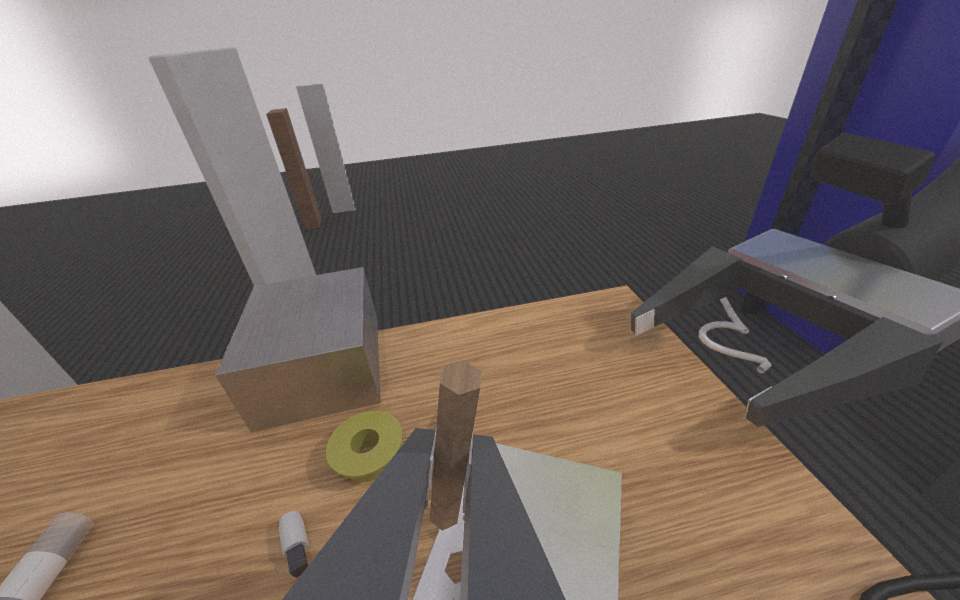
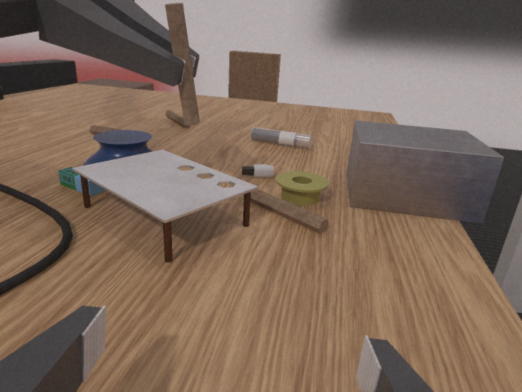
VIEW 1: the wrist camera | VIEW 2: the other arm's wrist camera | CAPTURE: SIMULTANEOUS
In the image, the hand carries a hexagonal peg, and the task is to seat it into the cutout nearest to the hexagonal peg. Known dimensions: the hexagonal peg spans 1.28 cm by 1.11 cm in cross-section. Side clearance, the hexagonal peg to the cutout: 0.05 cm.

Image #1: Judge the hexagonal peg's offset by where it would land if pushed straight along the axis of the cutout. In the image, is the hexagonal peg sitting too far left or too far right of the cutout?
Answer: Left
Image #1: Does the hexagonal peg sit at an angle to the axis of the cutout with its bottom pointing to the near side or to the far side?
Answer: Far side
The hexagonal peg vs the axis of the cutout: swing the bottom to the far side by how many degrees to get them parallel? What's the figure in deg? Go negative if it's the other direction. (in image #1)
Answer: -5
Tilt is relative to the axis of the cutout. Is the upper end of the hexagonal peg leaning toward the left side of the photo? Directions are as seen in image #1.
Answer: No
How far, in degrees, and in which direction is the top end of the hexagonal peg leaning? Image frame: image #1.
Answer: 9° to the right
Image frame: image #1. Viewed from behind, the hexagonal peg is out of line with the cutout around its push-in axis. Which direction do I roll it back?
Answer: Clockwise
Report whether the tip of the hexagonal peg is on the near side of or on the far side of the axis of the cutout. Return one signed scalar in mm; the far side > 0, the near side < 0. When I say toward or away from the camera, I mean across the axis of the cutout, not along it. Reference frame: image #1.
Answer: 5
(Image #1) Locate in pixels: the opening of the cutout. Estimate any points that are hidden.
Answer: [459, 565]
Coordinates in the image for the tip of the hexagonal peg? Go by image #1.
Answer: [444, 513]
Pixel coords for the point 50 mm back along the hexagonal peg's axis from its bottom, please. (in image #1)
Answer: [453, 442]
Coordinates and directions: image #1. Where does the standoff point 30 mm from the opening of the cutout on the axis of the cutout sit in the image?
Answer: [452, 533]
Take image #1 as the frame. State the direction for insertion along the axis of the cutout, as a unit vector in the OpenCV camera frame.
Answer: [0.07, 0.82, 0.57]
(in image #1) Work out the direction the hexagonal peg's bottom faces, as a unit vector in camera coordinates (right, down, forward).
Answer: [-0.11, 0.79, 0.60]
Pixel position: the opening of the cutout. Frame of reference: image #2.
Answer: [185, 167]
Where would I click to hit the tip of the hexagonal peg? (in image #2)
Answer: [192, 122]
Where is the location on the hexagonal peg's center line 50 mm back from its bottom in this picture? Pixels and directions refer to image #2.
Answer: [181, 54]
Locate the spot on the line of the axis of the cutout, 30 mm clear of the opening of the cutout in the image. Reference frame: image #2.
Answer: [185, 131]
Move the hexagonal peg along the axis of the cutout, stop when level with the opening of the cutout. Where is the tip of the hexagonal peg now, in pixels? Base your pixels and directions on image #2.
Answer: [192, 167]
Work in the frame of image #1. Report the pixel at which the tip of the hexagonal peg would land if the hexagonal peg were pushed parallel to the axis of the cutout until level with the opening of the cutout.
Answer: [453, 555]
